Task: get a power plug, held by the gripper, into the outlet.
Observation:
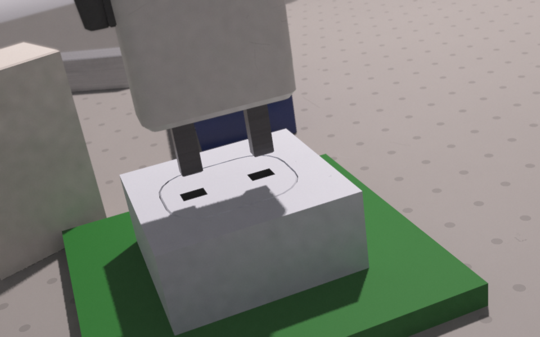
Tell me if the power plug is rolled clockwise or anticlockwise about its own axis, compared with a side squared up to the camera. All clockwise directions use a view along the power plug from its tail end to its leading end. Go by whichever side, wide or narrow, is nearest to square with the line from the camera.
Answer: anticlockwise
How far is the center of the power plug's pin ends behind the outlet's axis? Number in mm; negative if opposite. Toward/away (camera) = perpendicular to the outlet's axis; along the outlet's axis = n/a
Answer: -4.7
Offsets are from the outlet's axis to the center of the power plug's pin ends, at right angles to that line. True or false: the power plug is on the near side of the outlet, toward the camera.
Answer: True
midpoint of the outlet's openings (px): [227, 184]
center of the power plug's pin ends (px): [227, 162]
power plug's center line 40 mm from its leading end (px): [202, 29]
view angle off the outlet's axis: 64°
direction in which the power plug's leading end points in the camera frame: [0.14, 0.89, 0.43]
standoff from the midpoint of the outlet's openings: 9.3 mm
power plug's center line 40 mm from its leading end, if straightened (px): [202, 29]
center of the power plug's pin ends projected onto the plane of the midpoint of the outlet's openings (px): [232, 190]
